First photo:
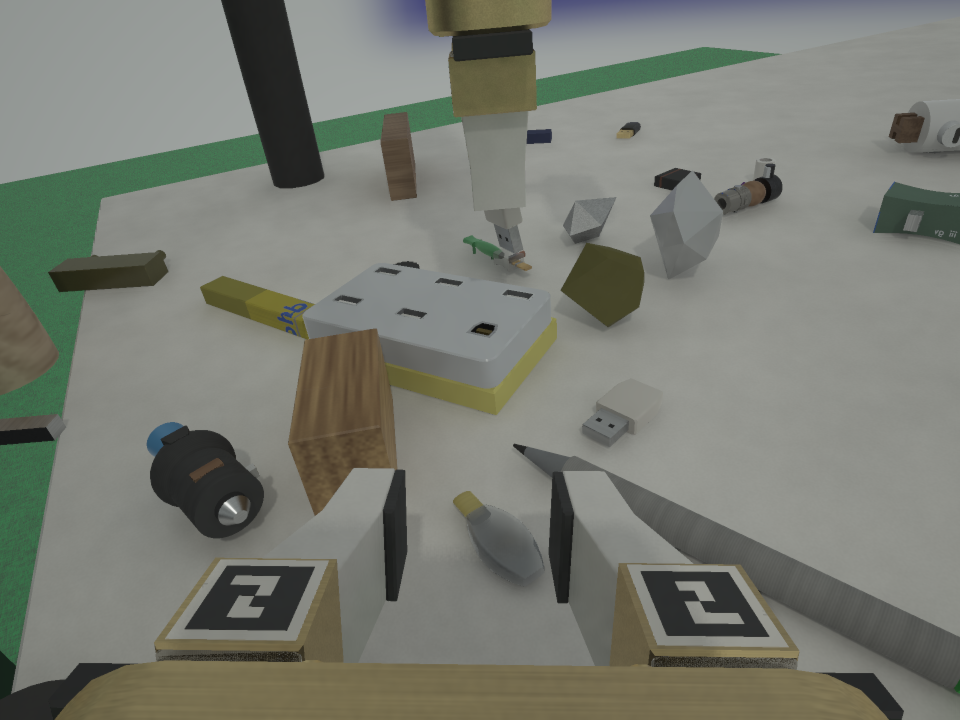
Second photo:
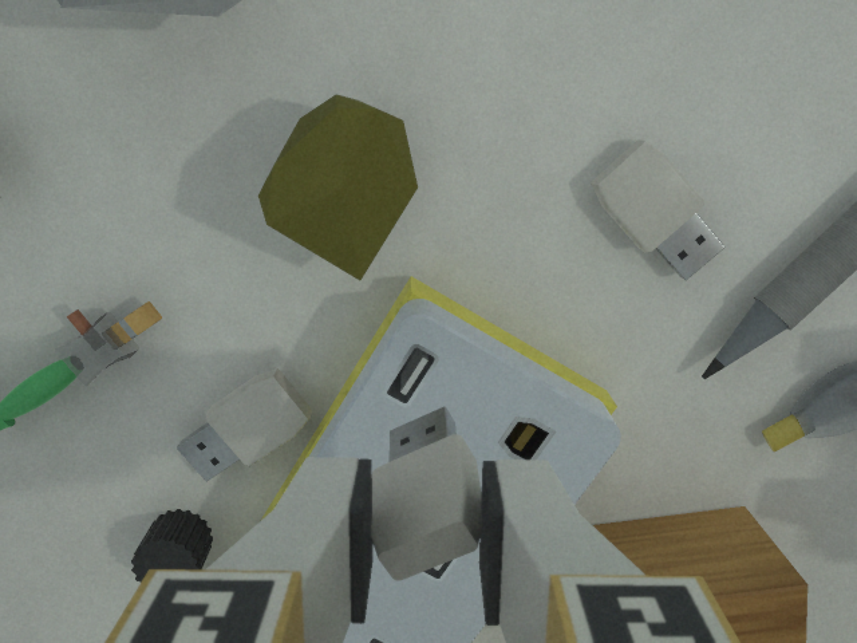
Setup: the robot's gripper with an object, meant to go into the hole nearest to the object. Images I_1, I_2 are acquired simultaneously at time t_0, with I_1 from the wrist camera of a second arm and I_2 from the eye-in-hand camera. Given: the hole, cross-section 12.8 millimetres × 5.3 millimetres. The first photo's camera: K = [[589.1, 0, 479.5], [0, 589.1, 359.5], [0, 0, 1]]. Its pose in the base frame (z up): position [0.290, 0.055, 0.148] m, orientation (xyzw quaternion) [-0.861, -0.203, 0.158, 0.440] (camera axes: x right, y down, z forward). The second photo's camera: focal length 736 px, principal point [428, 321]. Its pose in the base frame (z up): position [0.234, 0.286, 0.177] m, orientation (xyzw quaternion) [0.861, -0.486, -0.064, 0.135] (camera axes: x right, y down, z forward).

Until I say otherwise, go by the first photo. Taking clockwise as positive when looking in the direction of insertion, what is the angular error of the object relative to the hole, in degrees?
31°

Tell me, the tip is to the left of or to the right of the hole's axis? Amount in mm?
1 mm left

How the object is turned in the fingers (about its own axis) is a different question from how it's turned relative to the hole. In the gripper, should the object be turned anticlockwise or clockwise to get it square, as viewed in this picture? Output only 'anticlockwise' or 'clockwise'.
clockwise

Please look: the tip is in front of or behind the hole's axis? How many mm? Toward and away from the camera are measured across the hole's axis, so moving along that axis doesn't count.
2 mm in front

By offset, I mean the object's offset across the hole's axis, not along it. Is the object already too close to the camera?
Yes

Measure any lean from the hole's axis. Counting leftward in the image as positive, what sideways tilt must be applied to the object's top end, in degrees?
-10°

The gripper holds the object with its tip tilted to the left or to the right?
The tip is tilted to the right.

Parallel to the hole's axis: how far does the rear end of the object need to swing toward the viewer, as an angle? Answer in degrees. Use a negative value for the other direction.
-1
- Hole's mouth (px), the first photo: [517, 294]
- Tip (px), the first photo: [511, 248]
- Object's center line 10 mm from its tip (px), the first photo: [505, 225]
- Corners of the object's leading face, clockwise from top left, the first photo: [499, 246], [508, 242], [523, 249], [514, 254]
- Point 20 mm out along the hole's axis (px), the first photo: [514, 252]
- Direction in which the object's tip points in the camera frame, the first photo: [0.26, 0.78, 0.56]
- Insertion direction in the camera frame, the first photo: [0.09, 0.82, 0.56]
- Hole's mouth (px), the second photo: [410, 375]
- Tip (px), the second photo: [422, 426]
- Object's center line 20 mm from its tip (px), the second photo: [425, 496]
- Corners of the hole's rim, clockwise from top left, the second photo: [415, 346], [436, 358], [406, 404], [385, 393]
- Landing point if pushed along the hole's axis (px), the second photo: [421, 381]
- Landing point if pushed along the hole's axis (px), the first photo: [514, 297]
